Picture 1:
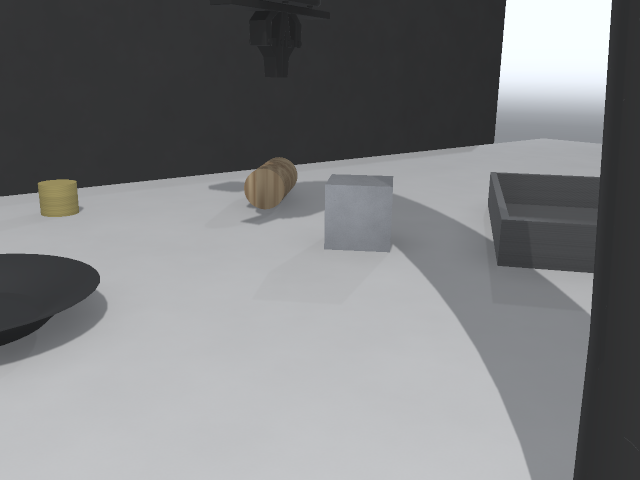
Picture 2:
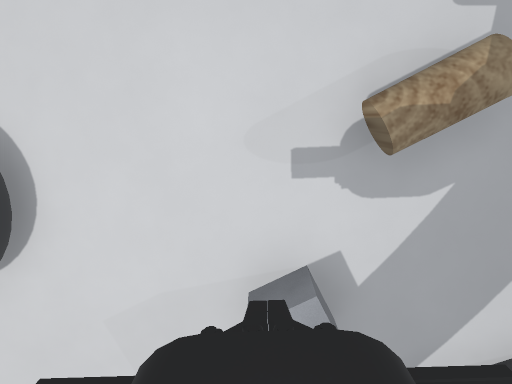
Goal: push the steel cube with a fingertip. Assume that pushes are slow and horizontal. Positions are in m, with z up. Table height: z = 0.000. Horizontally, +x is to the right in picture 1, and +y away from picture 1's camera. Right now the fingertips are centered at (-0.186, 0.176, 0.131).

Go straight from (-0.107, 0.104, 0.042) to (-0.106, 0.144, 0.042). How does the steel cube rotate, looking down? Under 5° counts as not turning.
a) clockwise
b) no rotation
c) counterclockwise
c

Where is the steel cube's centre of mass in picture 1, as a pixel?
(359, 211)
